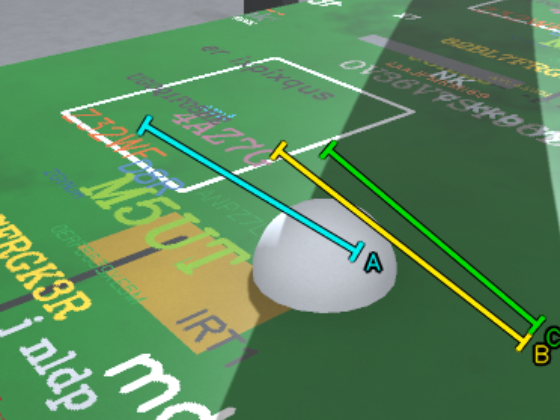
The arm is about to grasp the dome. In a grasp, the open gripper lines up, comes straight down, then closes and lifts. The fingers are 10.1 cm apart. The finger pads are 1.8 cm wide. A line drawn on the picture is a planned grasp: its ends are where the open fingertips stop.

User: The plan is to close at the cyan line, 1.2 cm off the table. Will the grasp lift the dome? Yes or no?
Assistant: No
